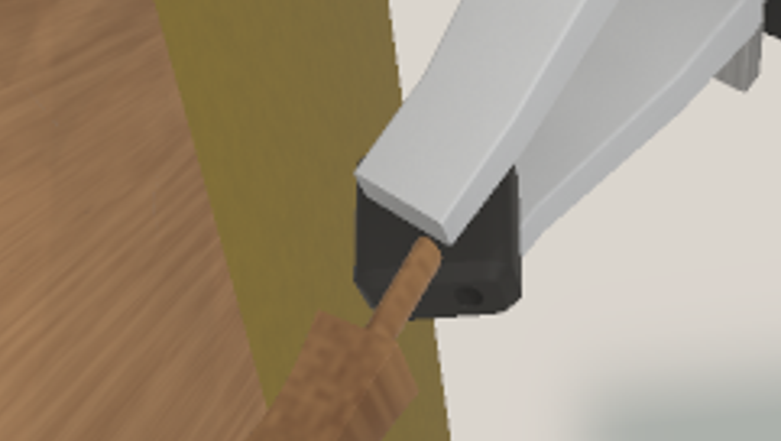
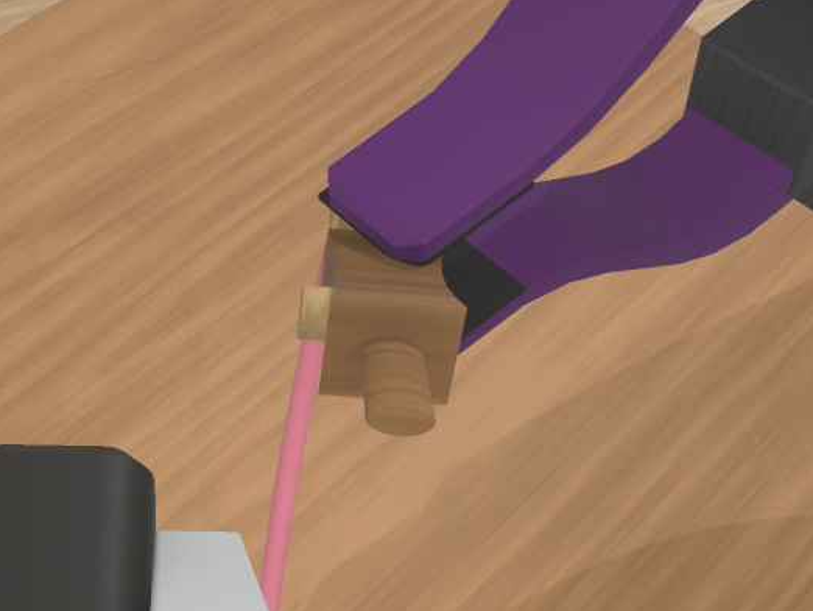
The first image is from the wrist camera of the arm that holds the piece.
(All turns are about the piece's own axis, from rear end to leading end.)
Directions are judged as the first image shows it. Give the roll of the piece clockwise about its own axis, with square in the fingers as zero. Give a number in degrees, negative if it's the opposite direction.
-15
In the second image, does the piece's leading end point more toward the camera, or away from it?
Toward
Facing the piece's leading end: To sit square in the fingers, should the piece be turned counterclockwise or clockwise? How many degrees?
Counterclockwise, 15 degrees
